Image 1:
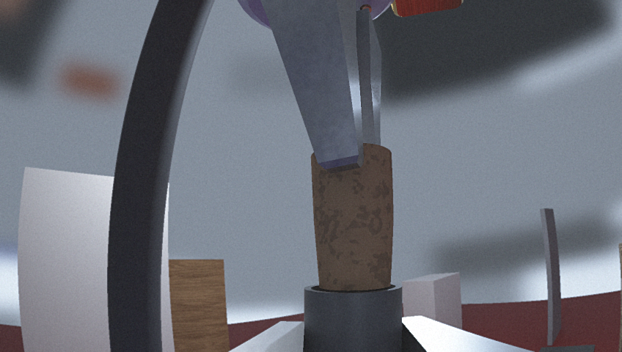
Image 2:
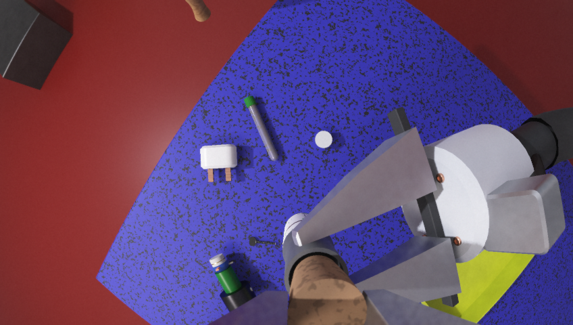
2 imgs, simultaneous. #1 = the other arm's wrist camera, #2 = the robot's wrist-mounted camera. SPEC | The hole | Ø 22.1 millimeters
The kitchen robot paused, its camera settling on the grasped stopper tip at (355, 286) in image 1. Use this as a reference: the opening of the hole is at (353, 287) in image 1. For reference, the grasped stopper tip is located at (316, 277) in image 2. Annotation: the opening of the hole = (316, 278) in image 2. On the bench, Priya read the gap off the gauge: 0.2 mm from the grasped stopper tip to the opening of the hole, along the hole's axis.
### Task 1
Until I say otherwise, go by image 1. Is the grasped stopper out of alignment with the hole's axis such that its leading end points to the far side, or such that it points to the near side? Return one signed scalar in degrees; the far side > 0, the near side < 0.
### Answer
0

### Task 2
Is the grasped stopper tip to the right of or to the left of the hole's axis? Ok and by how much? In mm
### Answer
0.5 mm right
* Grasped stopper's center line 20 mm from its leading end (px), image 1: (353, 210)
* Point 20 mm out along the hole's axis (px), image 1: (351, 211)
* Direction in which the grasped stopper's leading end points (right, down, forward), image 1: [0.01, 0.97, -0.25]
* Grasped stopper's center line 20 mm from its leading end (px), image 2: (322, 296)
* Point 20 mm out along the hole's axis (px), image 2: (322, 297)
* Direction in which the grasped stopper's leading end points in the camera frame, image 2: [0.01, 0.08, 1.00]
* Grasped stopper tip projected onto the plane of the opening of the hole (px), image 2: (316, 277)
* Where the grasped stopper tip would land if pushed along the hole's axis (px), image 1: (355, 287)

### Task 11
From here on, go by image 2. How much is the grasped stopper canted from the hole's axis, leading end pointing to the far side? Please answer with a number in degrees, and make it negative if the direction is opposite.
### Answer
0
